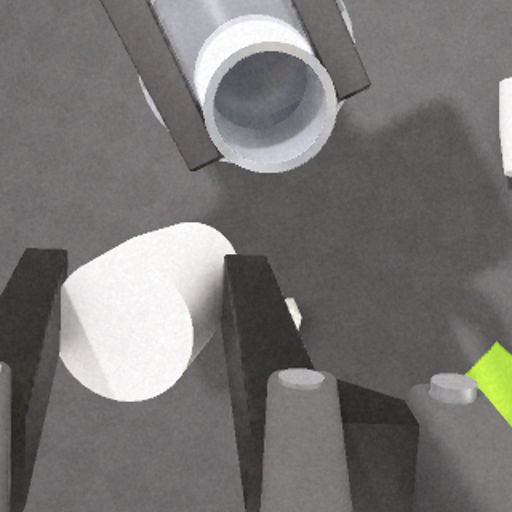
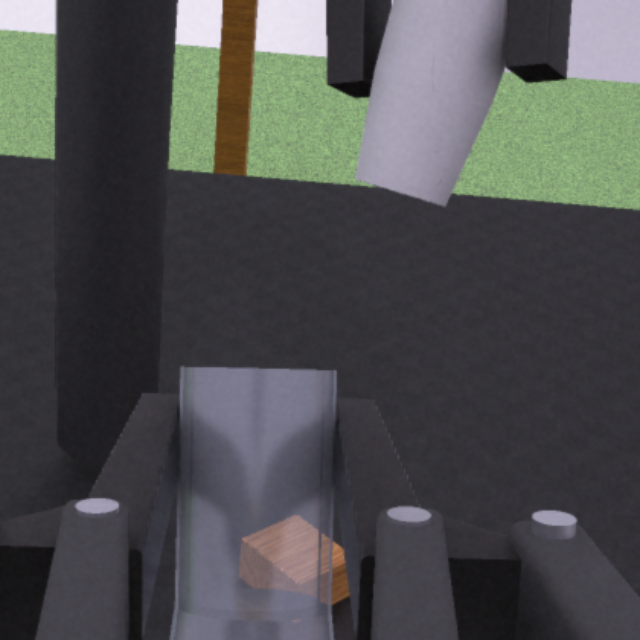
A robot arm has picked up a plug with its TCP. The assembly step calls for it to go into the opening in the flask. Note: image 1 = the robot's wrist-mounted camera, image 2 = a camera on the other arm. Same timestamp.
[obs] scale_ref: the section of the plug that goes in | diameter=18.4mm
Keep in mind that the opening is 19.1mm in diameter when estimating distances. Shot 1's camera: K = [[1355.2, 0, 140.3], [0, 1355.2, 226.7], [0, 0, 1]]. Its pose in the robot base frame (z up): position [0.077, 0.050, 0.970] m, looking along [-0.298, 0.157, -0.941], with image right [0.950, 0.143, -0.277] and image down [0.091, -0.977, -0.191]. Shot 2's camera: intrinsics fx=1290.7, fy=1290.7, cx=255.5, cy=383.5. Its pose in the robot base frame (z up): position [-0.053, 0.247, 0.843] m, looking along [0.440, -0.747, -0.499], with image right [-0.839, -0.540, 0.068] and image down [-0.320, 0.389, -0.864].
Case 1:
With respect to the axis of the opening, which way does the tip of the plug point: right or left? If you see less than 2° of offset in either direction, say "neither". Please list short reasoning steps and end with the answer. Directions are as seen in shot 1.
Tip at [193, 268]
30 mm back along its center line: [128, 323]
If it were straight, that would be at [198, 332]
The difference has a component of 69.9 px left
At about 7.62 px/mm, that's 69.9 / 7.62 = 9.2 mm
Its back end leans asin(9.2 / 30) = 18° that way, so its tip points right
Final answer: right
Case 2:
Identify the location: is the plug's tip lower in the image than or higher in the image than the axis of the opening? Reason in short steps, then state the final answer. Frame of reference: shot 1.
Tip at [193, 268], opening at [270, 107]
Gap along the axis ≈ 27.4 mm
Pushed straight in, it lands at [190, 224]
Its miss has a component of 116.3 px down in the image
Scale that way ≈ 5.77 px/mm
Offset = 116.3 / 5.77 = 20.2 mm
Final answer: lower
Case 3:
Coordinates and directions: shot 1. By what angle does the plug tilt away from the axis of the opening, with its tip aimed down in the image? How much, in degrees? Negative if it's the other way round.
1
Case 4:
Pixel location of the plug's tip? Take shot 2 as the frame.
[399, 192]
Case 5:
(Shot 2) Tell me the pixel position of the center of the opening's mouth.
[258, 368]
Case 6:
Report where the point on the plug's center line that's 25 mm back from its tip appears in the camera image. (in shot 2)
[450, 30]
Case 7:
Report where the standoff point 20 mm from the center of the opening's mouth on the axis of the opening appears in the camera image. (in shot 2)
[262, 228]
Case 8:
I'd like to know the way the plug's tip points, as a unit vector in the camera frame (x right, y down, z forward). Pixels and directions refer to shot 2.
[-0.29, 0.94, 0.16]
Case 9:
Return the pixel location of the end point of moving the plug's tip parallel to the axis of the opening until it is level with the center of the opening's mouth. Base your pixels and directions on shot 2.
[395, 372]
